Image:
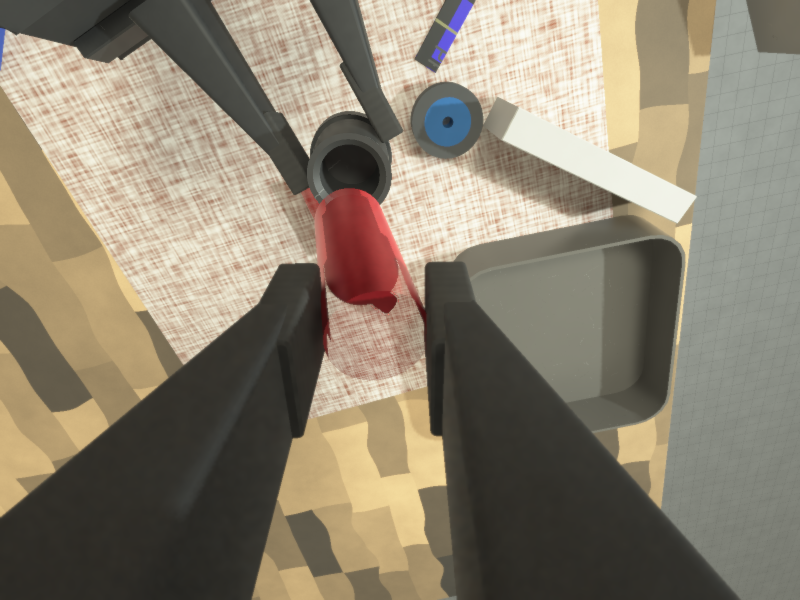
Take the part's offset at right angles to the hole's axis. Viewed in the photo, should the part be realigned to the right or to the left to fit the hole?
Left
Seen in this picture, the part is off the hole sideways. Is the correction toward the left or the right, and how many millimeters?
Toward the left, 0.8 mm
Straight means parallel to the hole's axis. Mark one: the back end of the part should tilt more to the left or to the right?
left
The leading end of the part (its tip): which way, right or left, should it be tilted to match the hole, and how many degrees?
Right, 6°
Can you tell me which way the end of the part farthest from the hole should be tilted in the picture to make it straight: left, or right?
Left
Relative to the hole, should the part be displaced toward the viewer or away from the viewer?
Toward the viewer
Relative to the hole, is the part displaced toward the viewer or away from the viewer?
Away from the viewer
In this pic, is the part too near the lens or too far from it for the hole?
Too far
